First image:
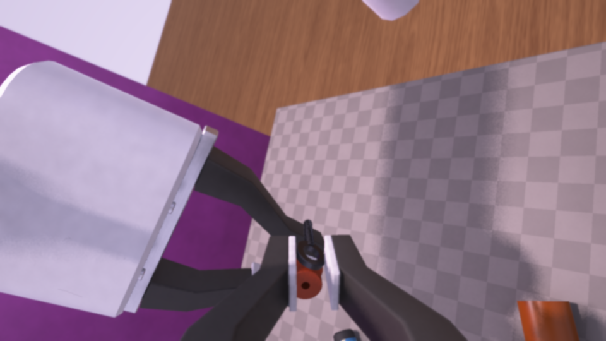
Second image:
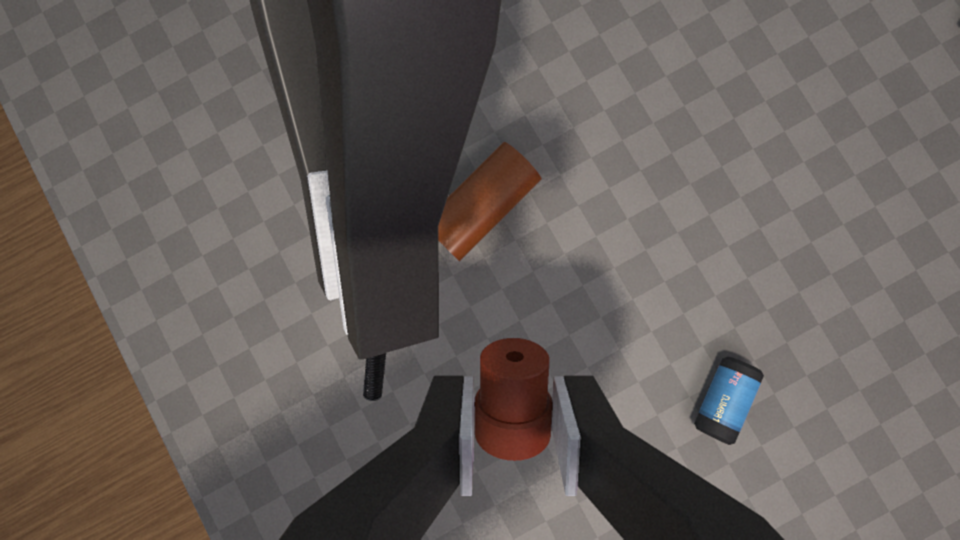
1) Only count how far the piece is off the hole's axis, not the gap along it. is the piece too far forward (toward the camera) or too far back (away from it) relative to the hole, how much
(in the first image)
too far forward, 34 mm

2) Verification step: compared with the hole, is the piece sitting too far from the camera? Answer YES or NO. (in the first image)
NO

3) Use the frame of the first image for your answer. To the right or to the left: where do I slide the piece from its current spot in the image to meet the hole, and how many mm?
To the left, 3 mm

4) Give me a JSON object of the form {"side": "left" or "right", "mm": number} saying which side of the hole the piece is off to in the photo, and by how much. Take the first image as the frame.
{"side": "right", "mm": 3}

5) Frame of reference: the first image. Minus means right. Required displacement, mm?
3 mm

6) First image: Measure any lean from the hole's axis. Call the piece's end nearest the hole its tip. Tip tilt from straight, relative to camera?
10° toward the camera.

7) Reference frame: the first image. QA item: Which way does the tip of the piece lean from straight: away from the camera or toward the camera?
The tip leans 10° toward the camera.

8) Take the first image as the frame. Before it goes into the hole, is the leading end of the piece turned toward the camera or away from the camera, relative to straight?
toward
